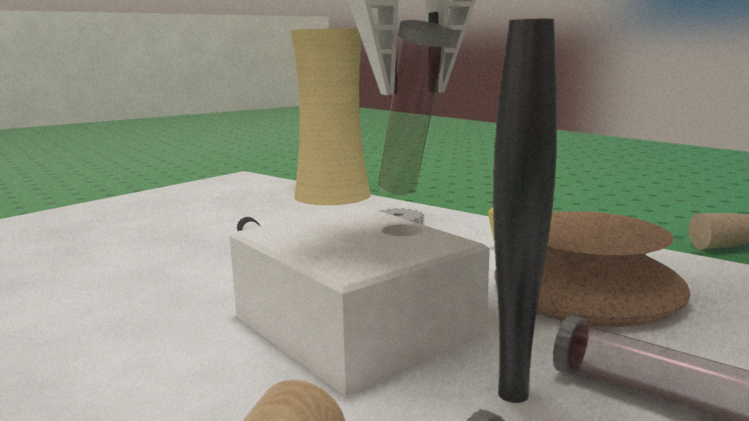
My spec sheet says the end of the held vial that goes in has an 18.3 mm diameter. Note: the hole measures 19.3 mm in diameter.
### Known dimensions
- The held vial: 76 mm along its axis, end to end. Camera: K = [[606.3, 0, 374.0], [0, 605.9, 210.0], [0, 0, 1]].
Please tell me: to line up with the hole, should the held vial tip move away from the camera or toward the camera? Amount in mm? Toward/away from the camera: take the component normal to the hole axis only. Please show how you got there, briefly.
Tip at (396, 187), hole at (401, 230)
Gap along the axis ≈ 19.5 mm
Pushed straight in, it lands at (396, 226)
Its miss has a component of 3.6 px away from the camera
Scale that way ≈ 0.6 px/mm
Offset = 3.6 / 0.6 = 6.0 mm
Answer: toward, 6.0 mm

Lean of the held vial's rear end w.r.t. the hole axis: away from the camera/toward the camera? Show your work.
If it were straight, the held vial would be seen about 77° from end-on
It's seen about 64° from end-on
Its rear end leans 77 - 64 = 13° toward the camera, so its tip points away from the camera
Answer: toward

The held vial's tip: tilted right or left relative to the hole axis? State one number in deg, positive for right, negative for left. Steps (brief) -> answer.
Tip at (396, 187)
50 mm back along its center line: (415, 86)
If it were straight, that would be at (395, 80)
The difference has a component of 19.6 px right
At about 2.25 px/mm, that's 19.6 / 2.25 = 8.7 mm
Its rear end leans asin(8.7 / 50) = 10° that way, so its tip points left
Answer: -10

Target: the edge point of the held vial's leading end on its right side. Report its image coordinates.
(413, 189)

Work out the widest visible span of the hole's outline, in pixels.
41 px

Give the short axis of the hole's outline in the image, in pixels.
12 px

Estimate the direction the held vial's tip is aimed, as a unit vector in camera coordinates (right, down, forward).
[-0.15, 0.87, 0.47]
